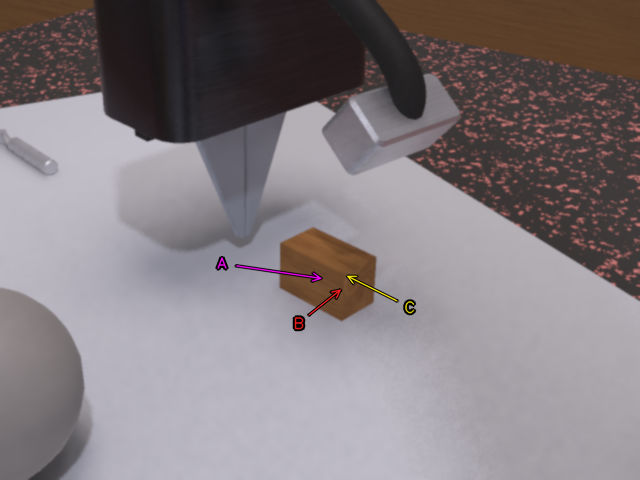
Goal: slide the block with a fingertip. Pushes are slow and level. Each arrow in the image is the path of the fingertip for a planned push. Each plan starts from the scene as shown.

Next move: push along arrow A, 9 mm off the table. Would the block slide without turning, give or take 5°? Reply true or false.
true

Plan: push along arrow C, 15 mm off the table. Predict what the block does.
It slides along with almost no turn.
